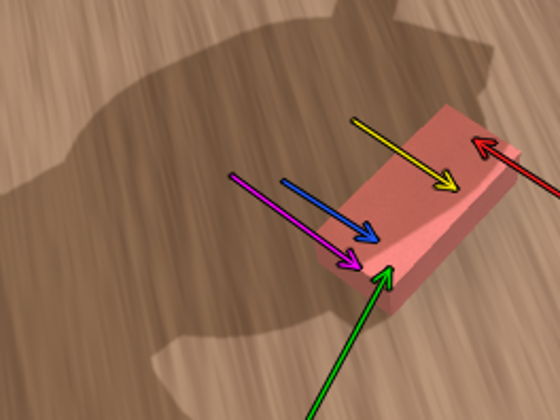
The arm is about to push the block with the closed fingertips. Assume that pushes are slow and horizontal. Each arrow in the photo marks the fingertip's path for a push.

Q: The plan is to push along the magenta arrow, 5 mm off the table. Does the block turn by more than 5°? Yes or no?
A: Yes
